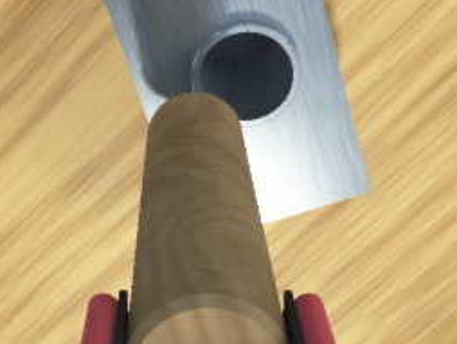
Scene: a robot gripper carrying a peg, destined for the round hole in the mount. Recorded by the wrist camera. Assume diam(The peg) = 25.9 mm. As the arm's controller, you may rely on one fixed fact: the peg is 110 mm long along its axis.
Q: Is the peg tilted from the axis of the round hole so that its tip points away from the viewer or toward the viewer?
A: Away
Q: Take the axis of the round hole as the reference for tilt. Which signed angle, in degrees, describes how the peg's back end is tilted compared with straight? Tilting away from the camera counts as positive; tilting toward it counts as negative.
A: -6°
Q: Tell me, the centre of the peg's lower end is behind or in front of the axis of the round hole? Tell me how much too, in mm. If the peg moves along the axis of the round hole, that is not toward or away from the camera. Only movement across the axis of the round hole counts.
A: 7.8 mm behind
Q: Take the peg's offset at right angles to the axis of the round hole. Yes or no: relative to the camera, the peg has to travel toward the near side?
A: Yes
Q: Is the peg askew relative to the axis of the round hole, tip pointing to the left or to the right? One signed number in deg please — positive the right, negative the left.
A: +1
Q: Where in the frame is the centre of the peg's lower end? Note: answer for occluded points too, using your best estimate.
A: (194, 135)
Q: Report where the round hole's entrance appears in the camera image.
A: (246, 77)
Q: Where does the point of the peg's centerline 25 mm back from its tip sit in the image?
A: (196, 169)
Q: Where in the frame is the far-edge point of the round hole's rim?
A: (254, 120)
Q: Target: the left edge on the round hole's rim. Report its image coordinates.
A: (199, 87)
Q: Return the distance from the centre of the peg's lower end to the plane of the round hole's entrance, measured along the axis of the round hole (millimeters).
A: 14.8
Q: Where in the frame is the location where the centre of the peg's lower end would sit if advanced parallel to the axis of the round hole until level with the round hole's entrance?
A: (192, 114)
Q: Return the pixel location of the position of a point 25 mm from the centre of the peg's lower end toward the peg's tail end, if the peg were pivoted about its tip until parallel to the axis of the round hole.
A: (199, 178)
